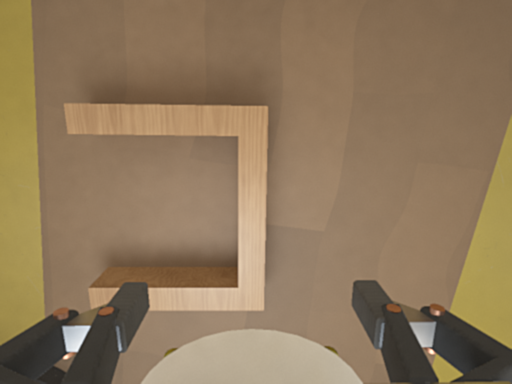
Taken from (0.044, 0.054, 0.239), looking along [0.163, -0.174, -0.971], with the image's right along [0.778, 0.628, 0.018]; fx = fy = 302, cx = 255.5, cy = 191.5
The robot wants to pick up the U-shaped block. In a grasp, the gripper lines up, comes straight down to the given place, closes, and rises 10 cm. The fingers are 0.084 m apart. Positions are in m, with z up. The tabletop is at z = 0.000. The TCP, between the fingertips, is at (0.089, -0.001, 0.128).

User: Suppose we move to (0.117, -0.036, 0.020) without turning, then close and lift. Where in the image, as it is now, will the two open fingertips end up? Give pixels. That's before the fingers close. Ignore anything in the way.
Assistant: (198, 268) and (303, 267)

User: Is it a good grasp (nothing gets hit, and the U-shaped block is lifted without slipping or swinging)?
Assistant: Yes.

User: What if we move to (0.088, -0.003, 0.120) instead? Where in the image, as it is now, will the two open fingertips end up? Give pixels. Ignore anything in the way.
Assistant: (149, 287) and (340, 285)

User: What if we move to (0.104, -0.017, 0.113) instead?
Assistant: (167, 317) and (342, 315)

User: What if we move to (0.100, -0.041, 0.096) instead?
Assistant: (143, 324) and (297, 322)

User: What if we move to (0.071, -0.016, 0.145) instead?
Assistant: (67, 323) and (303, 321)

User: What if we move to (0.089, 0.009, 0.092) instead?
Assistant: (183, 243) and (343, 242)

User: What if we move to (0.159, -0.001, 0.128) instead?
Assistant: (279, 382) and (464, 379)

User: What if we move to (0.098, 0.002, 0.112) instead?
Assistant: (181, 282) and (359, 281)
